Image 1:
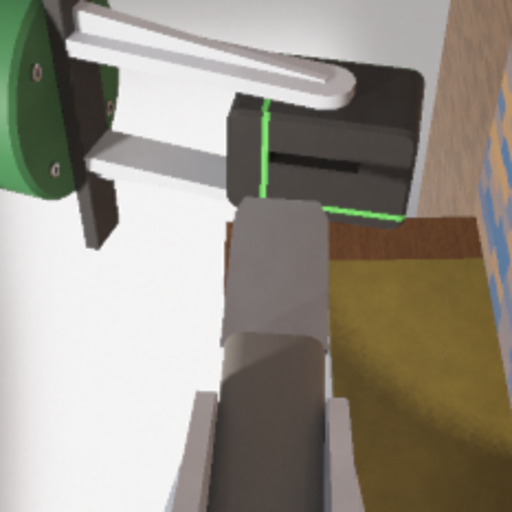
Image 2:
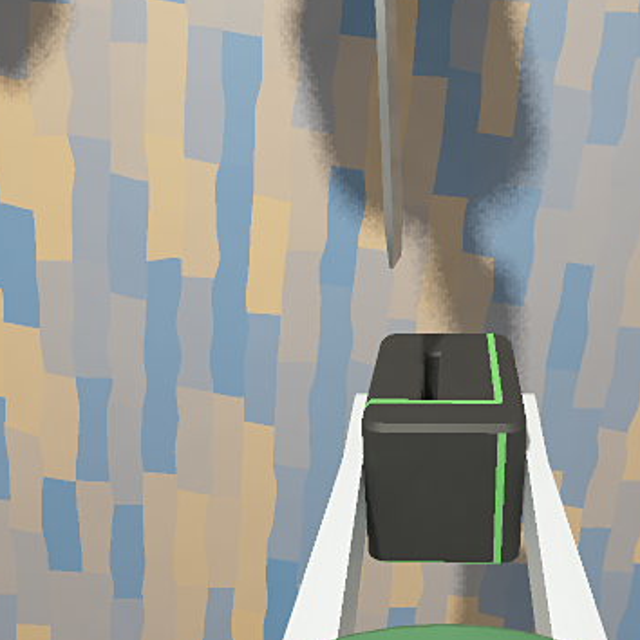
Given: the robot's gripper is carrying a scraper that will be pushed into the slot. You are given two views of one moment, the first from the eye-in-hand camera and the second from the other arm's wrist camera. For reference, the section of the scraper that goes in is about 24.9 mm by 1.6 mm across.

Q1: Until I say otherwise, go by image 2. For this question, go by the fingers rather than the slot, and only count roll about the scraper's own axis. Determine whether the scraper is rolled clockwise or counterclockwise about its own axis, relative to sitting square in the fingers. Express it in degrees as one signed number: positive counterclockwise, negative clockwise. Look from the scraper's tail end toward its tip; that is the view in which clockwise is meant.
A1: -1
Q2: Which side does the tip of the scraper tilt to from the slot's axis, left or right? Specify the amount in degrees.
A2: 1° right
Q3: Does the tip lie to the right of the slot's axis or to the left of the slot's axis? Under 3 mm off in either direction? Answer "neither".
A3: left
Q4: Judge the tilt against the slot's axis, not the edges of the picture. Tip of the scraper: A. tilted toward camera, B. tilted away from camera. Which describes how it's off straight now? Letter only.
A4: A
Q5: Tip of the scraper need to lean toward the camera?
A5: No
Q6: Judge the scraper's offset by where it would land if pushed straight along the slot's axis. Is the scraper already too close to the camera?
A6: Yes
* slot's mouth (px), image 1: [313, 163]
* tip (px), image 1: [282, 200]
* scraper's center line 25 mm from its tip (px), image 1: [278, 260]
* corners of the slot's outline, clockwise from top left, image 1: [269, 152], [359, 164], [358, 175], [268, 163]
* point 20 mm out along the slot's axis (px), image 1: [304, 204]
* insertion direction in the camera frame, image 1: [0.16, -0.75, 0.64]
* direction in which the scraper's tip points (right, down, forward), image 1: [0.03, -0.76, 0.65]
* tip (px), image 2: [395, 261]
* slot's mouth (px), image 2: [430, 374]
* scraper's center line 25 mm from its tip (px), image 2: [391, 138]
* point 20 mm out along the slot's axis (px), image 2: [430, 294]
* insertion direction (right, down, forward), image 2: [0.00, 0.90, 0.44]
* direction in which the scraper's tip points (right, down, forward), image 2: [0.01, 0.95, 0.32]
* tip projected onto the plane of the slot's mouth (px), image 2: [399, 383]
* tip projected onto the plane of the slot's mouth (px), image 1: [297, 140]
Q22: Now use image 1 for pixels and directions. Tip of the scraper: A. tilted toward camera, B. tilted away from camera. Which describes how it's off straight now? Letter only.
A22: B
